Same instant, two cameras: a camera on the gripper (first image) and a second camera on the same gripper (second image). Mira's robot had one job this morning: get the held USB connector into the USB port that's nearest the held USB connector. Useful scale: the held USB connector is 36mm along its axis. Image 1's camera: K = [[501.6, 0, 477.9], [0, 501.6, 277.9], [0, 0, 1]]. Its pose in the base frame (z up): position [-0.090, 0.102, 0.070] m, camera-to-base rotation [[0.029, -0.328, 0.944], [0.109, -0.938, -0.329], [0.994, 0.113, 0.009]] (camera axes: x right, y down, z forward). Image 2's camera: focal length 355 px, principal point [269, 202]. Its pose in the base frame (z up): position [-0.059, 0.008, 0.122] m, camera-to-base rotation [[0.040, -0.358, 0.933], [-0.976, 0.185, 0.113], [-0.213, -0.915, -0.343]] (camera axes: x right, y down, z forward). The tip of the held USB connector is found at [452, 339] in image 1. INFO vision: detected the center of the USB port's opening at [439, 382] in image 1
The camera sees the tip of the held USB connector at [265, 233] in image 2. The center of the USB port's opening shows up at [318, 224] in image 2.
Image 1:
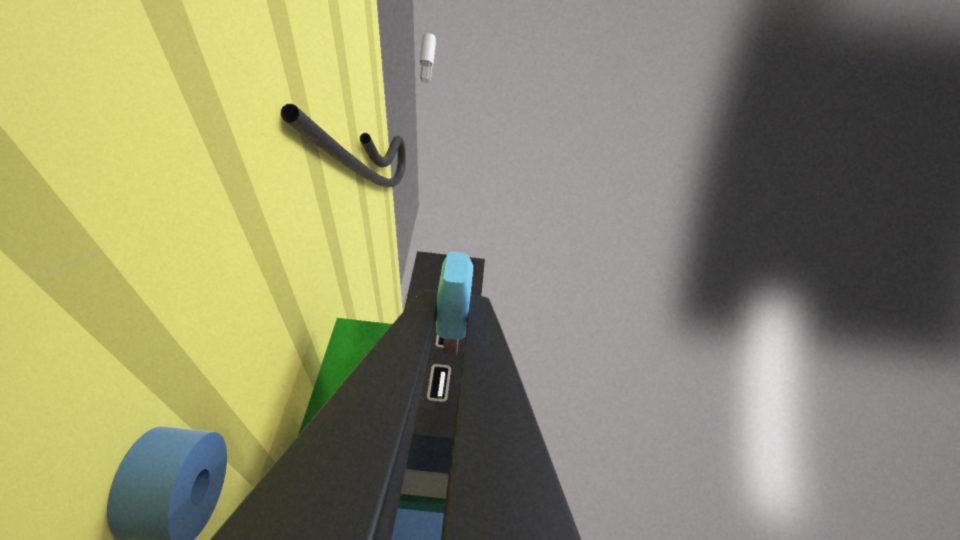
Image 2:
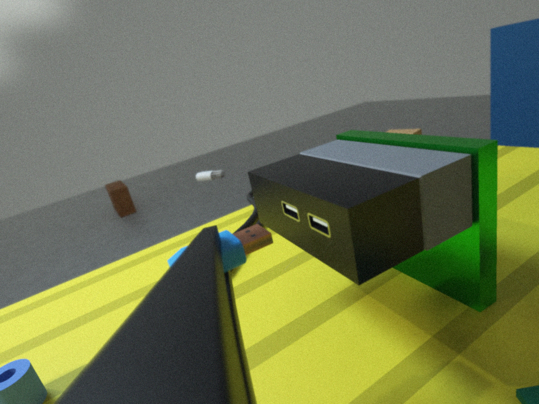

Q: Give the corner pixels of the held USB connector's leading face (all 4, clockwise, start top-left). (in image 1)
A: [447, 324], [460, 325], [456, 355], [443, 354]

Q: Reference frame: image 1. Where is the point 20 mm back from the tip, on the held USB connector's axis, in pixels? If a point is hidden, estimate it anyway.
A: [454, 302]

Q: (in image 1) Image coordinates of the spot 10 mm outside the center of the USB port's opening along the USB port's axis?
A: [439, 367]

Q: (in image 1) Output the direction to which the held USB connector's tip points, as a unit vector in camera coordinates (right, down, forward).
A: [-0.07, 0.65, 0.75]

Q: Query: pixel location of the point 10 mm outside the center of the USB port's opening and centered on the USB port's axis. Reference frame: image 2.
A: [297, 234]

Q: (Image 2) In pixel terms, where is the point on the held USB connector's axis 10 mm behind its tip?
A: [241, 243]

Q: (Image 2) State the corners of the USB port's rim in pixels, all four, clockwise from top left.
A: [308, 214], [327, 223], [329, 235], [310, 226]

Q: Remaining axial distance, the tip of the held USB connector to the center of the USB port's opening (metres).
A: 0.0203 m

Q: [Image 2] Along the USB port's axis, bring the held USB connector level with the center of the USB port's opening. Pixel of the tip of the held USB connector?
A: [310, 214]

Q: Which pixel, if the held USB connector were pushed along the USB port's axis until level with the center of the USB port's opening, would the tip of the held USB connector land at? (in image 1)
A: [449, 371]

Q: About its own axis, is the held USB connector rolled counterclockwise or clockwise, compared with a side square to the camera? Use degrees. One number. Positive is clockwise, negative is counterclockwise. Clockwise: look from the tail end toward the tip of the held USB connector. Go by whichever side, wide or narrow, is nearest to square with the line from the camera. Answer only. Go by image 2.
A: 26

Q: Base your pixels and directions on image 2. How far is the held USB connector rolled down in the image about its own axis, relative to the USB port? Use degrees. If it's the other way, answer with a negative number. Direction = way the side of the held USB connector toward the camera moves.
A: 0

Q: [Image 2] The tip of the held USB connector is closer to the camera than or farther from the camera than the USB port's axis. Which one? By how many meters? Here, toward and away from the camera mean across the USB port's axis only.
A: 0.0031 m farther

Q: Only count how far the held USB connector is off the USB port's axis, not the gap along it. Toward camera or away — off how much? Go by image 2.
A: 3.1 mm away from the camera.
